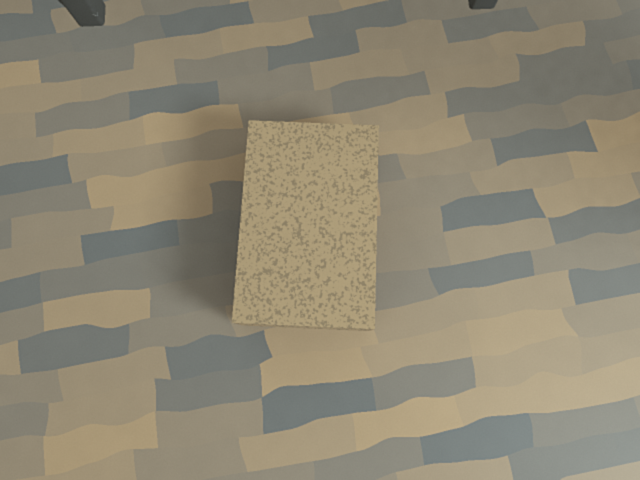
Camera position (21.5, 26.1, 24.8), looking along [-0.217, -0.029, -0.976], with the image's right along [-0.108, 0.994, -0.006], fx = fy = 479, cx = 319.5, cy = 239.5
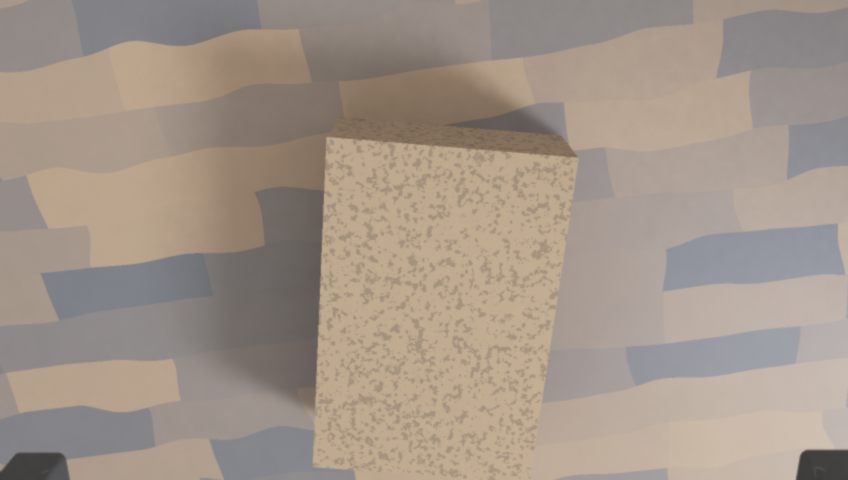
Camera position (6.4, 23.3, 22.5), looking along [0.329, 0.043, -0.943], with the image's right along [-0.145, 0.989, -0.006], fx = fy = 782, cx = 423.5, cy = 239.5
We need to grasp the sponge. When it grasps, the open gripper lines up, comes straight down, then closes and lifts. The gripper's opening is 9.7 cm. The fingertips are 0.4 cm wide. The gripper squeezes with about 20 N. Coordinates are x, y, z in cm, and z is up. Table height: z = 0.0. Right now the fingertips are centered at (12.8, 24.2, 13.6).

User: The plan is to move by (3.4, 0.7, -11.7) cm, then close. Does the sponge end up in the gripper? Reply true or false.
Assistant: true

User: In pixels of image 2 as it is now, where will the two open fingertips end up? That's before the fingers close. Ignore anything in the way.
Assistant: (268, 325) and (603, 324)
